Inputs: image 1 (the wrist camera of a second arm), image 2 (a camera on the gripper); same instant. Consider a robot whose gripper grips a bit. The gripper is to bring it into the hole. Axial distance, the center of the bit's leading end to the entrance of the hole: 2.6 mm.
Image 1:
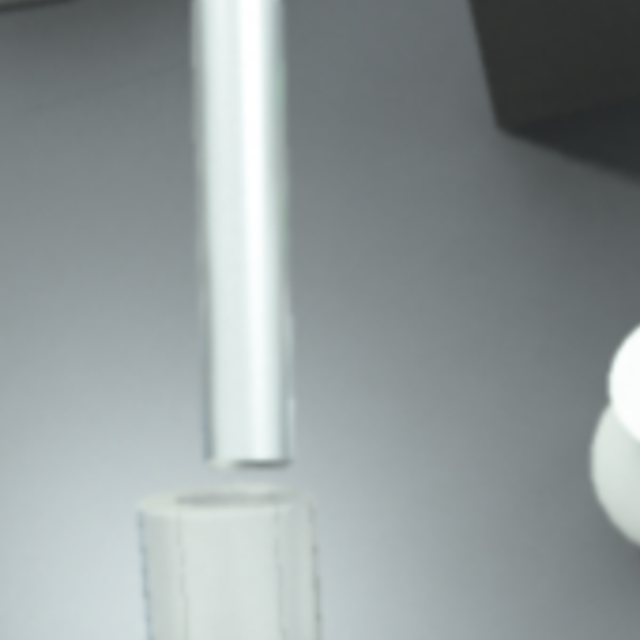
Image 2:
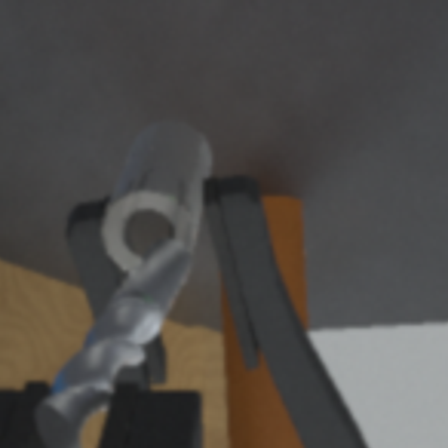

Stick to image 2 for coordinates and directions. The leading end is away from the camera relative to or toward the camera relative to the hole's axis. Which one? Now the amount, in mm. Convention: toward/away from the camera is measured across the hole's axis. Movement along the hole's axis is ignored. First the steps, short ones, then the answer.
Image 2: leading end at (168, 260), hole at (148, 234)
Image 1: leading end at (248, 470), hole at (225, 497)
Let g be the gap along the axis, d the offset away from image 2's camera, and s the offset to the right in image 2
s ≈ 3.9 mm
In image 2 it looks 2.8 mm out along the axis: 0.38 g + 0.93 d - 0.02 s = 2.8
In image 1 it looks 2.0 mm out along the axis: 0.99 g - 0.12 d - 0.09 s = 2.0
Solving: g = 2.6 mm, d = 2.0 mm
Answer: Away, 2.0 mm
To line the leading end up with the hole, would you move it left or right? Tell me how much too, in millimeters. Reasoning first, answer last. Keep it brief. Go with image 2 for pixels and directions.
Leading end at (168, 260), hole at (148, 234)
Gap along the axis ≈ 2.6 mm
Pushed straight in, it lands at (170, 253)
Its miss has a component of 26.8 px right
Scale that way ≈ 6.8 px/mm
Offset = 26.8 / 6.8 = 3.9 mm
Answer: Left, 3.9 mm
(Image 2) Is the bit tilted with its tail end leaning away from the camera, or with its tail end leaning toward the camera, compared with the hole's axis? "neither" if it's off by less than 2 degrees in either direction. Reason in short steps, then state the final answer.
If it were straight, the bit would be seen about 23° from end-on
It's seen about 14° from end-on
Its tail end leans 23 - 14 = 9° toward the camera, so its leading end points away from the camera
Answer: Toward
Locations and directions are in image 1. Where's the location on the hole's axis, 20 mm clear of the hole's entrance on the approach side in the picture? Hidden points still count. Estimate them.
(207, 235)
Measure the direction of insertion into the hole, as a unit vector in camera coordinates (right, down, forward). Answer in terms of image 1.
[0.03, 0.97, 0.25]
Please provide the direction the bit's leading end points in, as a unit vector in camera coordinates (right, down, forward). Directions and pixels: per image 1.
[0.01, 1.00, 0.06]
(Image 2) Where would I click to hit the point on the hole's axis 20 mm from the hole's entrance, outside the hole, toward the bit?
(131, 287)
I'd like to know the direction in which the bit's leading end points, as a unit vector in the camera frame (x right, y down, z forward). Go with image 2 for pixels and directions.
[0.04, -0.26, 0.96]
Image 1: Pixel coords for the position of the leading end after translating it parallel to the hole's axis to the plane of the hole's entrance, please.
(251, 504)
